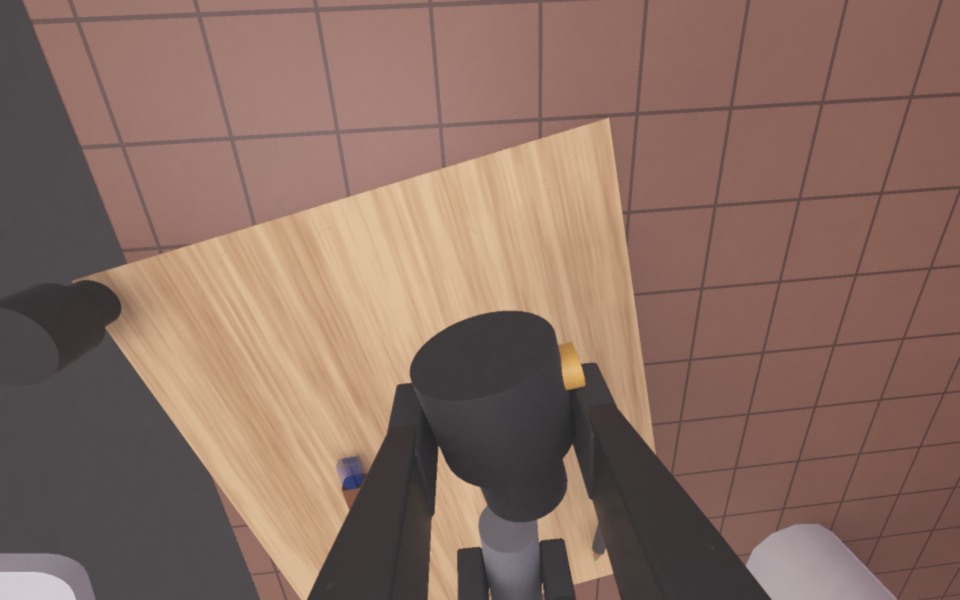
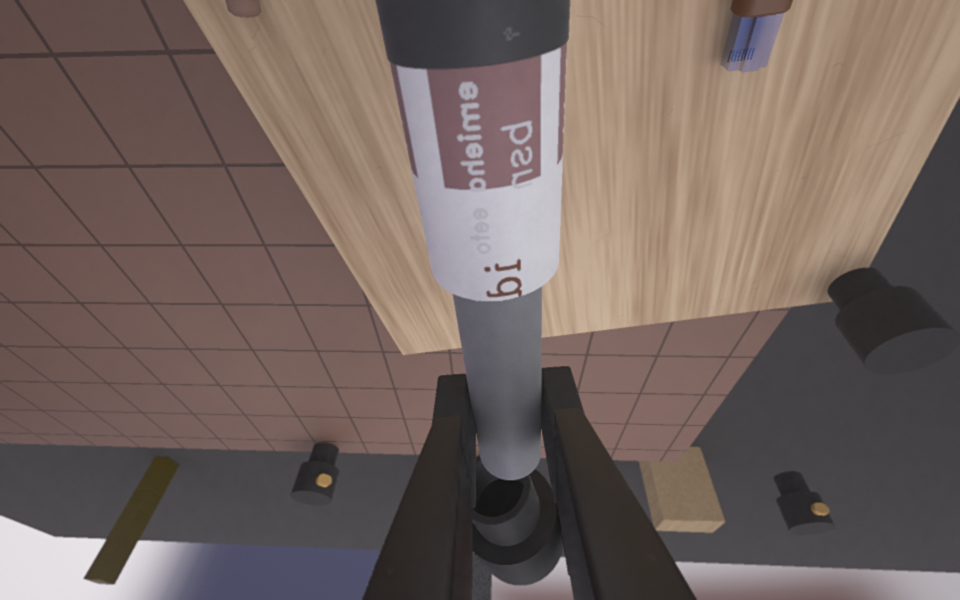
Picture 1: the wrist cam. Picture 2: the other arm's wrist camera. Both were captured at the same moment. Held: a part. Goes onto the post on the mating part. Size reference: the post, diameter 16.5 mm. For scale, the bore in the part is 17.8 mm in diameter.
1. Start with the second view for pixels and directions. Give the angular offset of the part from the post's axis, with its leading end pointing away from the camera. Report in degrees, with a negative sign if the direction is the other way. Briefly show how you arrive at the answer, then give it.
Leading end at (493, 484)
30 mm back along its center line: (513, 521)
If it were straight, that would be at (499, 527)
The difference has a component of 3.7 px farther from the camera
At about 3.07 px/mm, that's 3.7 / 3.07 = 1.2 mm
Its back end leans asin(1.2 / 30) = 2° that way, so its leading end points closer to the camera
So: -2

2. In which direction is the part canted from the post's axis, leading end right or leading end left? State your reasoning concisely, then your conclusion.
Leading end at (493, 484)
30 mm back along its center line: (513, 521)
If it were straight, that would be at (499, 527)
The difference has a component of 14.1 px right
At about 2.93 px/mm, that's 14.1 / 2.93 = 4.8 mm
Its back end leans asin(4.8 / 30) = 9° that way, so its leading end points left
So: Left

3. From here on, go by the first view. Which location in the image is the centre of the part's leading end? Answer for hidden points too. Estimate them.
(525, 483)

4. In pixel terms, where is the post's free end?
(507, 523)

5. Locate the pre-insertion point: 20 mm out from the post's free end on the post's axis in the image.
(501, 474)

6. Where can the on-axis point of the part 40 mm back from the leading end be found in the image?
(483, 357)

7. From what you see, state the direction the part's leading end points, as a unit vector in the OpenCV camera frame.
[0.27, 0.86, 0.42]

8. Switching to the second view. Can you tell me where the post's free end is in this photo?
(510, 450)

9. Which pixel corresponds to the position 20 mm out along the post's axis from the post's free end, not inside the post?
(513, 485)

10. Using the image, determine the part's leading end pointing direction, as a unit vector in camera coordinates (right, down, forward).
[-0.25, -0.70, -0.67]

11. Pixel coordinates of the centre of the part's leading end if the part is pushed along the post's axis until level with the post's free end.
(489, 455)

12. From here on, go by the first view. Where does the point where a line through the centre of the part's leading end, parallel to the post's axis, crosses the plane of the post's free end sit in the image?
(528, 524)
